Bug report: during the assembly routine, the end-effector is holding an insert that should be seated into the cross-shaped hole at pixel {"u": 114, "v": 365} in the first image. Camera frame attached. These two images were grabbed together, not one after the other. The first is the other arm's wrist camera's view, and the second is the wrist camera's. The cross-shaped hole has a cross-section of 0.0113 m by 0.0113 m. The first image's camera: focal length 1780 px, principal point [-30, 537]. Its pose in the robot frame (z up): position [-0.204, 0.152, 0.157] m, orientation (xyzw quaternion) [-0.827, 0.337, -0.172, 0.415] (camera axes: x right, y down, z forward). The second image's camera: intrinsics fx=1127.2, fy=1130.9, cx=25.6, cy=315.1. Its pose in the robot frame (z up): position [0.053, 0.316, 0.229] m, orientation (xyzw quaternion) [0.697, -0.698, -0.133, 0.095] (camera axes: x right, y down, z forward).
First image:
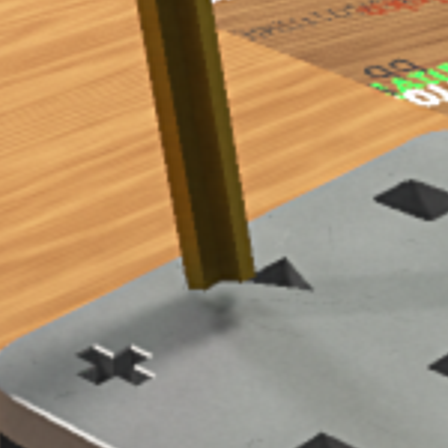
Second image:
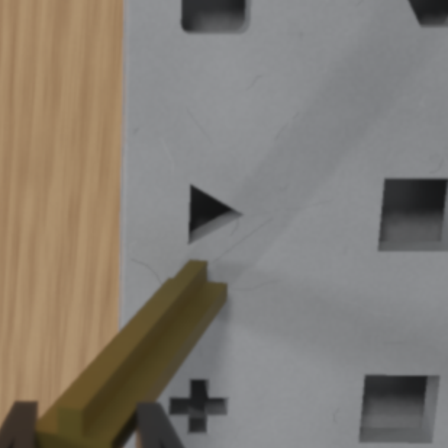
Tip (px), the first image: [220, 277]
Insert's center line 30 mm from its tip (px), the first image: [186, 79]
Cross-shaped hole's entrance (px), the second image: [199, 407]
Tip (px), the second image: [197, 288]
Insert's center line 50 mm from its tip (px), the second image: [119, 385]
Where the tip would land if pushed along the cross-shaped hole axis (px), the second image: [195, 282]
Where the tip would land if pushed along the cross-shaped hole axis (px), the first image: [218, 300]
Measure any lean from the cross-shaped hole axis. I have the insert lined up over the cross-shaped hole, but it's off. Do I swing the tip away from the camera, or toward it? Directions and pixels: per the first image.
Away from the camera.
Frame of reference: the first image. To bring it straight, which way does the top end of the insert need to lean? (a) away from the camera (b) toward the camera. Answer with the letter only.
b
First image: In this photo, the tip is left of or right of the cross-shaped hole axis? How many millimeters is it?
Right, 14.3 mm
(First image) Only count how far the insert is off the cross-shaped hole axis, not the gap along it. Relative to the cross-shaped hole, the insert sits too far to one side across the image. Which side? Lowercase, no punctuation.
right
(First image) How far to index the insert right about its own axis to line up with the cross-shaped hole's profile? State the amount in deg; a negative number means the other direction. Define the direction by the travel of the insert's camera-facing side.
0
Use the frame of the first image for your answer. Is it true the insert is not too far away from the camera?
No
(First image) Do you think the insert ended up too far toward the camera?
No
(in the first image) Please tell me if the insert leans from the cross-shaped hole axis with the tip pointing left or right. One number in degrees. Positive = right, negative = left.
+14
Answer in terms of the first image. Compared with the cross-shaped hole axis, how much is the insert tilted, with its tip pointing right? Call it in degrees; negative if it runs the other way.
+14
